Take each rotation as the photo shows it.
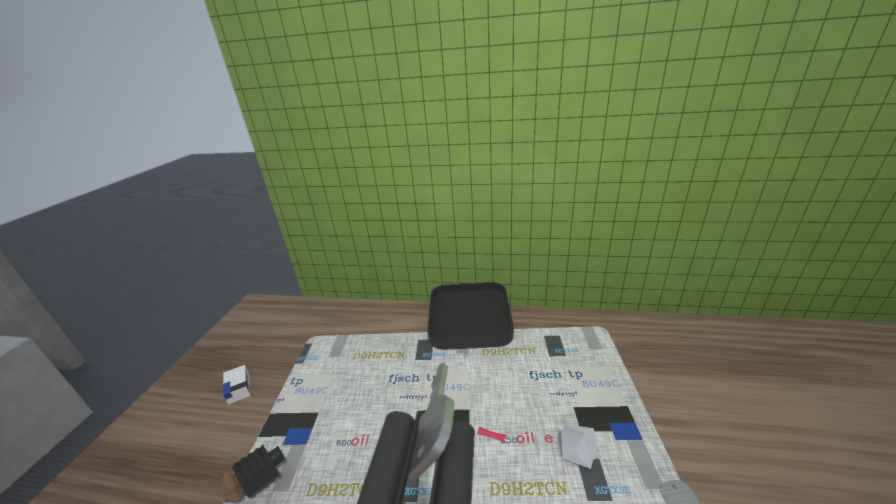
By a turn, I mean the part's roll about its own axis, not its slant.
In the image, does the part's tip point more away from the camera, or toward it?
Away

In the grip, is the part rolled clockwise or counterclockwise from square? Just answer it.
Clockwise
